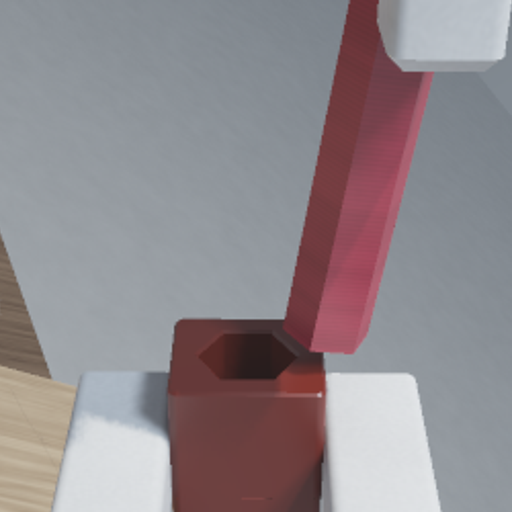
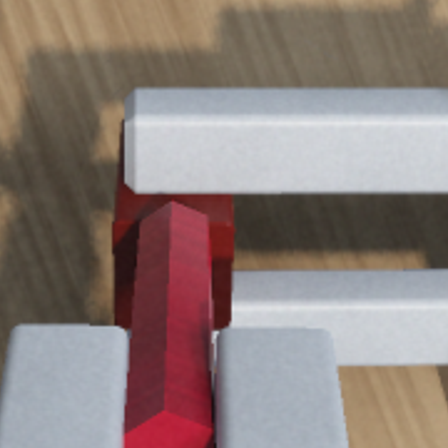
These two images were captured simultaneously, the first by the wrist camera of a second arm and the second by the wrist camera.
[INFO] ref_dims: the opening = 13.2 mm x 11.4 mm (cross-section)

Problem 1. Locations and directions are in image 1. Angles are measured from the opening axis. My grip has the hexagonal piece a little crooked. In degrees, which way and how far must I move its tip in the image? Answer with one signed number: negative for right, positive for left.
-9°
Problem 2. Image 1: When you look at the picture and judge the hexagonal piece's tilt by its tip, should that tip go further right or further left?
The tip should go further right.
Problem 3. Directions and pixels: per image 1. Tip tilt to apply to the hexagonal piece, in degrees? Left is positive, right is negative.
-9°
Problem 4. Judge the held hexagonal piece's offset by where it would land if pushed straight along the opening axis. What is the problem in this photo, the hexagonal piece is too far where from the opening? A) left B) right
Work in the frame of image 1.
B
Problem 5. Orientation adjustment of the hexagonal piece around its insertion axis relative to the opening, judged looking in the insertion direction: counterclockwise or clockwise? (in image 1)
clockwise
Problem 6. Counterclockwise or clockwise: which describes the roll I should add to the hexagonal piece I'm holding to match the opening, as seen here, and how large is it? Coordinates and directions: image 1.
Clockwise, 7°.
